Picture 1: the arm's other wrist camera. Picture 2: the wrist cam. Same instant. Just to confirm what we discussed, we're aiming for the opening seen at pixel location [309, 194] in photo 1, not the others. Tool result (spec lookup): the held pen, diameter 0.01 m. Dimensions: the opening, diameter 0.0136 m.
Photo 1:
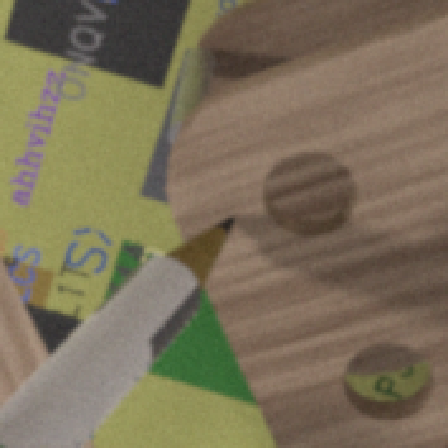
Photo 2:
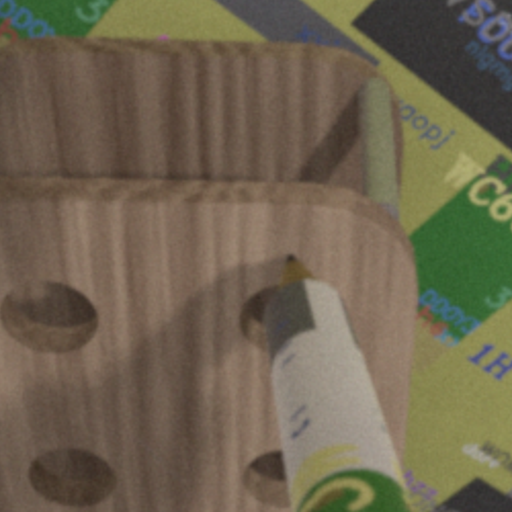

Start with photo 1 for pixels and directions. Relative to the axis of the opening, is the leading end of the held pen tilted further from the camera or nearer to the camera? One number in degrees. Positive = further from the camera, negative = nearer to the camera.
-3
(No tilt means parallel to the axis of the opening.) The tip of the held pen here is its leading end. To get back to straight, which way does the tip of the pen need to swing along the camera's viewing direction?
Away from the camera
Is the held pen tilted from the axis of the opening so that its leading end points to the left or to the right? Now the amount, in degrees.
Right, 20°
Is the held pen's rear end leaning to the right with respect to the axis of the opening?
No
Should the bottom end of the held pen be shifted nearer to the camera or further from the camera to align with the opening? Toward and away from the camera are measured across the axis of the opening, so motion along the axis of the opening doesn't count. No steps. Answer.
Nearer
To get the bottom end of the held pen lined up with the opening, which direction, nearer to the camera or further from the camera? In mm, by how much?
Nearer, 4 mm
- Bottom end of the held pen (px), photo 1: (232, 218)
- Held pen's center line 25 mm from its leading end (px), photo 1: (159, 298)
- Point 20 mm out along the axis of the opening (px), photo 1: (309, 257)
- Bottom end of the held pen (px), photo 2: (291, 257)
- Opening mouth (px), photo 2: (287, 321)
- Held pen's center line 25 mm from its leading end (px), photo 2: (307, 327)
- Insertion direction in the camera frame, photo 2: [-0.04, -0.59, 0.81]
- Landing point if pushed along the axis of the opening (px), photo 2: (291, 255)
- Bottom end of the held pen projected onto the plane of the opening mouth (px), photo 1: (232, 217)
